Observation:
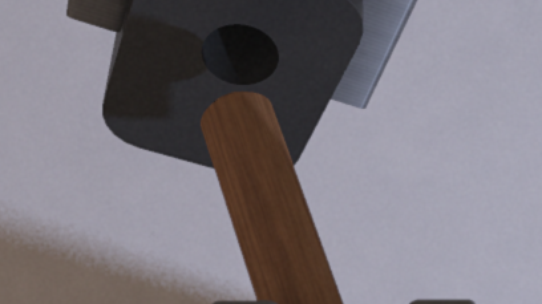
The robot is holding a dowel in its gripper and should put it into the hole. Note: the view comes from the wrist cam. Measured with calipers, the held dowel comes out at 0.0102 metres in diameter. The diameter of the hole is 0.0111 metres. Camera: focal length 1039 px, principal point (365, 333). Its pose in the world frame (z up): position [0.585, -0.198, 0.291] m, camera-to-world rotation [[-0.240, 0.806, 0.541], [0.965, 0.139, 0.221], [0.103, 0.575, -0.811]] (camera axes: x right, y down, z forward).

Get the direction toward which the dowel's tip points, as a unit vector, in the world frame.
[-0.40, -0.33, -0.85]
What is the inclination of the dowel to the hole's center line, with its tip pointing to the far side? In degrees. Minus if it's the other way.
-7
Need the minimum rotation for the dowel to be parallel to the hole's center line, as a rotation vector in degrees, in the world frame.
[18, -5, -7]
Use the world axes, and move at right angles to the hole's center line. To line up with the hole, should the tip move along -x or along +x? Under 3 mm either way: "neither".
neither
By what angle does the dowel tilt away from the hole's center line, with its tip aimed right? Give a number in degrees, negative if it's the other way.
-19
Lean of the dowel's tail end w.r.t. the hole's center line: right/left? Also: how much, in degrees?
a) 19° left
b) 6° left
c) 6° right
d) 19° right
d
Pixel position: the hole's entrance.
(240, 55)
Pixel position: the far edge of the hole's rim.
(237, 84)
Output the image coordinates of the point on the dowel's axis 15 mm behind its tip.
(264, 197)
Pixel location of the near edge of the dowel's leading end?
(236, 91)
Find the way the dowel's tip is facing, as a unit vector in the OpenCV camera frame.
[-0.31, -0.86, 0.40]
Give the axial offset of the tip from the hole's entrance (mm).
11.3
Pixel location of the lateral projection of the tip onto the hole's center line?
(235, 110)
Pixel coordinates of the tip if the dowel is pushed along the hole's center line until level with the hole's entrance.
(238, 55)
